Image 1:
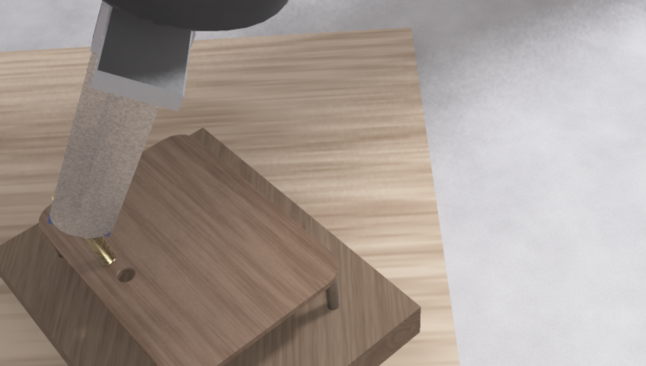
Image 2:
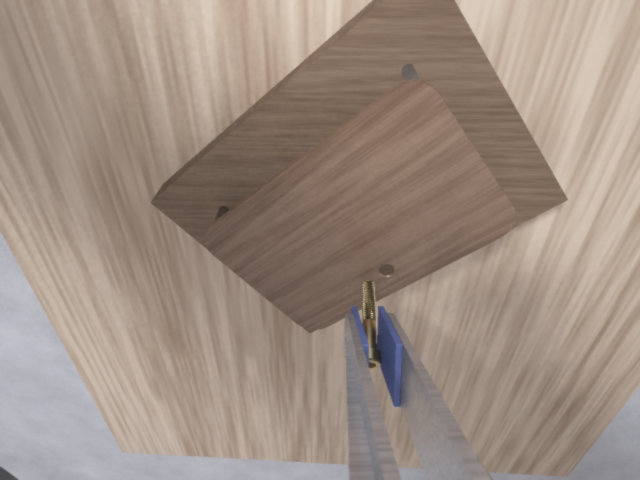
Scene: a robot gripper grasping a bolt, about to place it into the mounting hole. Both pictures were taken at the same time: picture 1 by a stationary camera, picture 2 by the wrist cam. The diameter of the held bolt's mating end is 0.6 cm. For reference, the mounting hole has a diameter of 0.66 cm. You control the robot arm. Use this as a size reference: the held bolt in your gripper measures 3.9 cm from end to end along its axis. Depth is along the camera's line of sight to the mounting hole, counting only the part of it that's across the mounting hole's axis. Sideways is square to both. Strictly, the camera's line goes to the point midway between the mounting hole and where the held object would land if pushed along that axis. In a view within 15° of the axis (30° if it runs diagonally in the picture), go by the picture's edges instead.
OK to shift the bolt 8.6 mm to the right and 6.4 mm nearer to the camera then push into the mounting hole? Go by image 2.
No. Swing the bolt's tail end 2° to the right and 10° nearer to the camera, pivoting on its tip. Then make that move, and push it straight in.
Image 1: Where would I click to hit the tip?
(109, 259)
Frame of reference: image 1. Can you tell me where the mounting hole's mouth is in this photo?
(125, 274)
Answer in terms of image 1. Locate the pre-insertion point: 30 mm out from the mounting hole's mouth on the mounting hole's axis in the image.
(106, 222)
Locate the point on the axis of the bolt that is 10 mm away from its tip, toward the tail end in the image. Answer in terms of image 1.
(98, 243)
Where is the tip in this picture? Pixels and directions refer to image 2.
(368, 283)
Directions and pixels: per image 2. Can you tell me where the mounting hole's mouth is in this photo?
(386, 270)
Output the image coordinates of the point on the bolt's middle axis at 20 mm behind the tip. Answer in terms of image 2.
(369, 322)
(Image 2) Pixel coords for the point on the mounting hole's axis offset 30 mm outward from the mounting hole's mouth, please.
(392, 322)
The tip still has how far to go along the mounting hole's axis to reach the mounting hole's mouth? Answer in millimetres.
0.6 mm
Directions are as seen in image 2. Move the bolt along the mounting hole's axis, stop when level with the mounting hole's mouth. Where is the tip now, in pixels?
(368, 282)
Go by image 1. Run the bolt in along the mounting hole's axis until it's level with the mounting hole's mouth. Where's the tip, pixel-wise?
(109, 260)
